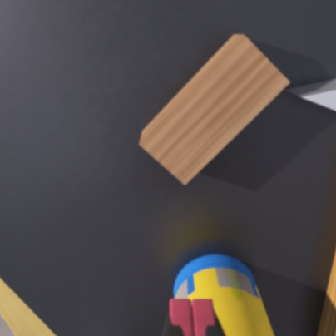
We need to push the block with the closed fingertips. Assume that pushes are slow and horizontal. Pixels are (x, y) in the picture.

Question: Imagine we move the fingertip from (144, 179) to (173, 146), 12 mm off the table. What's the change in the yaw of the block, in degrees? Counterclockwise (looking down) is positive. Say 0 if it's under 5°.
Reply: 0
